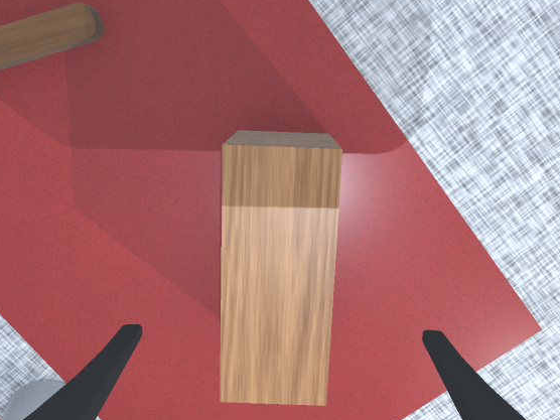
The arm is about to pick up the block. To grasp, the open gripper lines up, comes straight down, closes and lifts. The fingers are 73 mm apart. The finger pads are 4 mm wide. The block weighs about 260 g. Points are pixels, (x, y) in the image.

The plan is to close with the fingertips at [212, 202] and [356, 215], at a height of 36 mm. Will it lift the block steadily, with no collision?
Yes
